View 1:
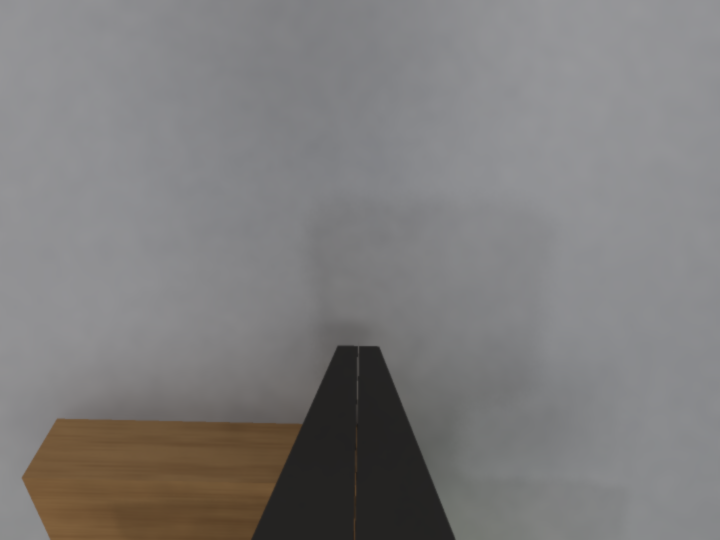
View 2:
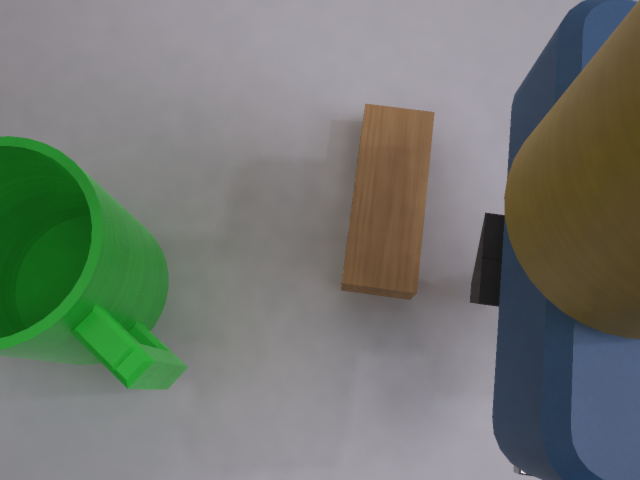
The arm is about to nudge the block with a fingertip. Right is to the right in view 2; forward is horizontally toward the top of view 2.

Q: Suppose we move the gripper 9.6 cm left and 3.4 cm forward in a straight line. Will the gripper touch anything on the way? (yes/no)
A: yes
